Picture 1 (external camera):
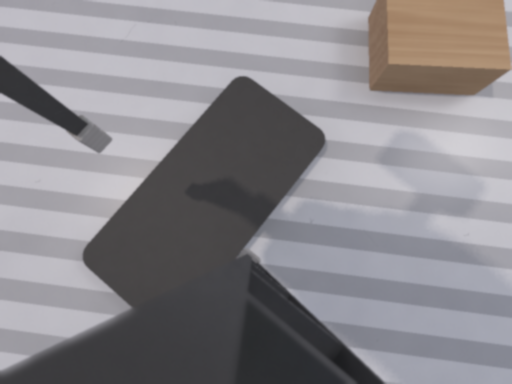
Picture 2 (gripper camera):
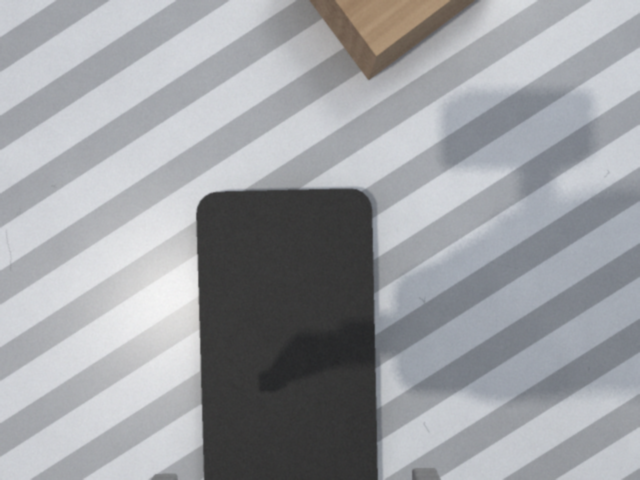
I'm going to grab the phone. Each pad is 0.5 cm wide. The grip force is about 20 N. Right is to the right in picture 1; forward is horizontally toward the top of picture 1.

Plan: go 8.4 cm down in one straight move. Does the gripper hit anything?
Yes.
